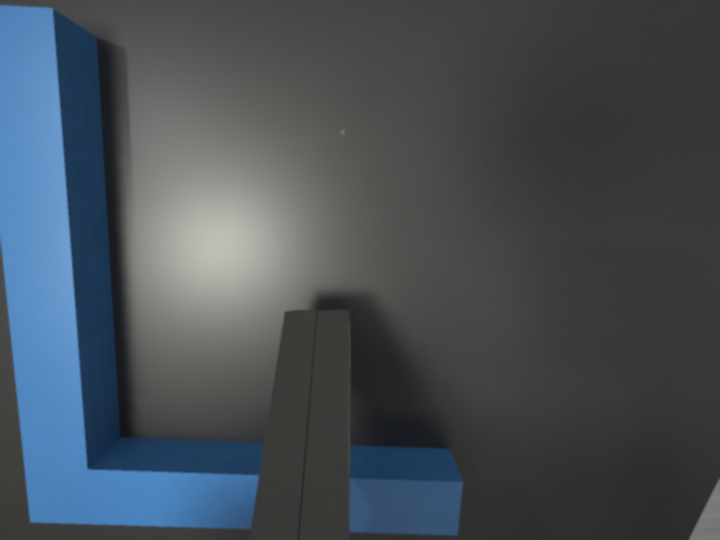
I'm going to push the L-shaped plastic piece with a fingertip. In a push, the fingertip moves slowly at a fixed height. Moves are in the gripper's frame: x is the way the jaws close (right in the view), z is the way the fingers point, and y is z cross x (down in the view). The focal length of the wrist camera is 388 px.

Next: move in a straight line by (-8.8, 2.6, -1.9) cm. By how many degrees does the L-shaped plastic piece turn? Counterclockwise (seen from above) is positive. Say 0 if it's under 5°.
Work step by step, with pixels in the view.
The push goes from (319, 322) to (5, 436).
In the view, it goes mostly left.
The center of mass is at (163, 377). Projected to the push's height, it's at (159, 381).
The push's line passes through the center of mass.
Pushing left, through the center of mass, slides it with almost no turn.
Answer: 0

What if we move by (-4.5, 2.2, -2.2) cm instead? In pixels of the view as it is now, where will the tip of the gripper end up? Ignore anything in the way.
(151, 442)
